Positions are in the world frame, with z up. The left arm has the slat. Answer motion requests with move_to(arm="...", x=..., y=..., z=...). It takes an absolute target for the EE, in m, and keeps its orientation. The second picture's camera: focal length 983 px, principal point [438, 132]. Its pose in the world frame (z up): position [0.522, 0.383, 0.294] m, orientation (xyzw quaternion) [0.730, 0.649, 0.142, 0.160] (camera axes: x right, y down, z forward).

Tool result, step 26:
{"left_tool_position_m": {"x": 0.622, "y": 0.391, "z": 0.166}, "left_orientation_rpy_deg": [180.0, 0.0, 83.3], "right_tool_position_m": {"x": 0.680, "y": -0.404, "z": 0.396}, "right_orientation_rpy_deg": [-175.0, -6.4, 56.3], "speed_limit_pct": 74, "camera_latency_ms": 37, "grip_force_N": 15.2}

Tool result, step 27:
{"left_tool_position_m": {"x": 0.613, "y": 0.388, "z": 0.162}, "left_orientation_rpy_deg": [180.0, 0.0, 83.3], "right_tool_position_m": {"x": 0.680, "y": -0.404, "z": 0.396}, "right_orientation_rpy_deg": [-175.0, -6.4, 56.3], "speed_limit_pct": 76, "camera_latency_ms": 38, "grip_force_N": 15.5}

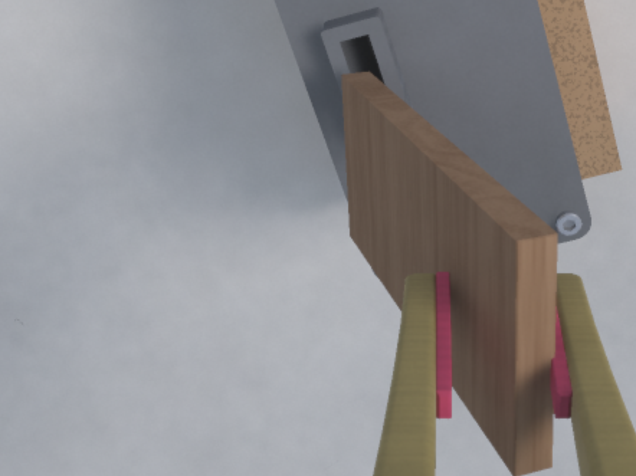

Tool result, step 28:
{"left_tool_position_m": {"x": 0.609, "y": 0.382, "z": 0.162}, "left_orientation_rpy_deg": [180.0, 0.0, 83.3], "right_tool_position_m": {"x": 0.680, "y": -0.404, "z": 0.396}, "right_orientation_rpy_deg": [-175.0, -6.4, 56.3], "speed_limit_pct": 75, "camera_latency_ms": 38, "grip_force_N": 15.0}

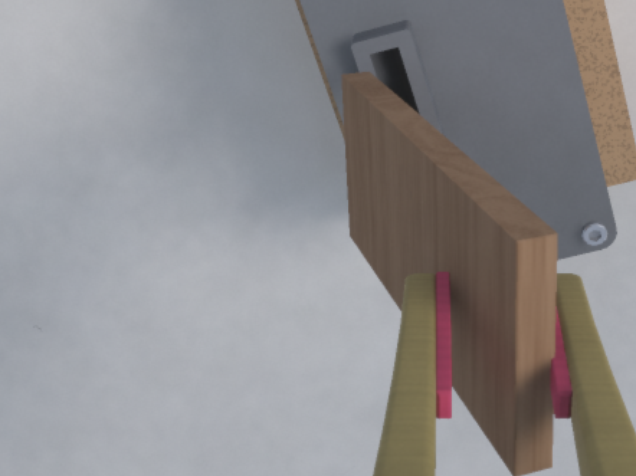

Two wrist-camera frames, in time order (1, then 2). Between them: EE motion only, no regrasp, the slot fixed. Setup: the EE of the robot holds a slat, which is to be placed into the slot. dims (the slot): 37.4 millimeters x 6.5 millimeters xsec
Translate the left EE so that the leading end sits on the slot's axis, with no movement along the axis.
move_to(arm="left", x=0.607, y=0.393, z=0.162)
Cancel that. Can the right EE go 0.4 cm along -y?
move_to(arm="right", x=0.680, y=-0.408, z=0.396)
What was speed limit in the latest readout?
75%
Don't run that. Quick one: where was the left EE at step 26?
{"x": 0.622, "y": 0.391, "z": 0.166}
